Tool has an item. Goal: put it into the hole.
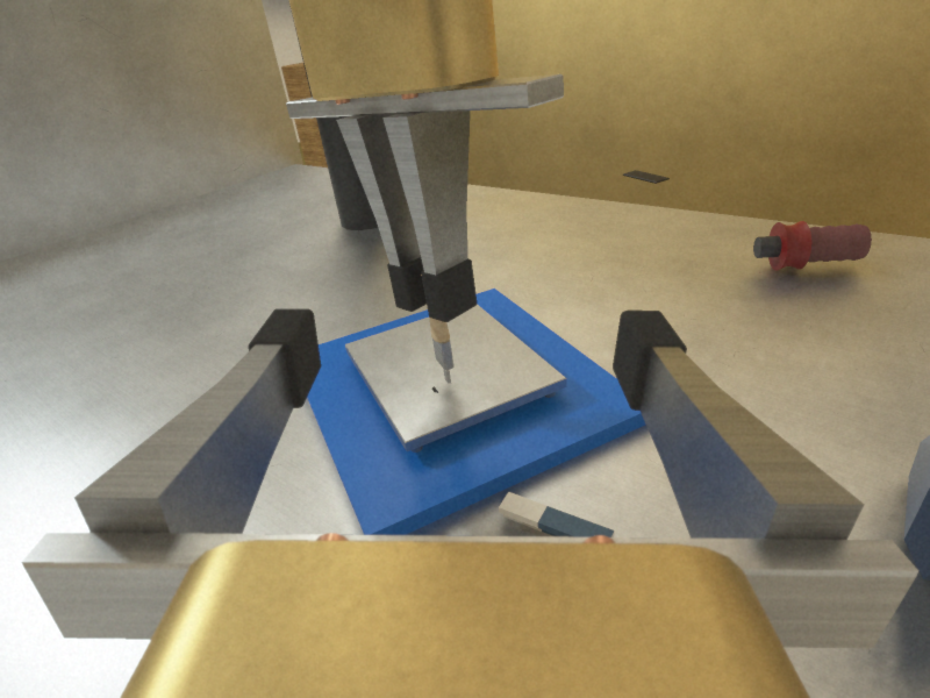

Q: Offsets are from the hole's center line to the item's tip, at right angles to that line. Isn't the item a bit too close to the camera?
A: No

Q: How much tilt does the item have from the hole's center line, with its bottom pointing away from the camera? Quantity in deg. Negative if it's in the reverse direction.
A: 2

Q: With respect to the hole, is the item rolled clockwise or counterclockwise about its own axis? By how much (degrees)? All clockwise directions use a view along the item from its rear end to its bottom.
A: Can't tell exactly from this view: probably between 22° clockwise and 17° counterclockwise. I'd look again from closer, or from another side.
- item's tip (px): (447, 381)
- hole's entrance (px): (434, 390)
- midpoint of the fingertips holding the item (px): (436, 306)
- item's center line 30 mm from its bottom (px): (438, 323)
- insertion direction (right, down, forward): [0.11, 0.84, 0.54]
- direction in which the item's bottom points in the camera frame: [0.11, 0.82, 0.57]
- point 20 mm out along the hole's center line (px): (428, 351)
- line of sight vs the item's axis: 52°
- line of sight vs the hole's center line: 54°
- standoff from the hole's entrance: 1.8 mm
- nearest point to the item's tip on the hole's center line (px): (434, 386)
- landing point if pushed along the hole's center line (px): (448, 384)
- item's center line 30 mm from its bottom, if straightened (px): (439, 321)
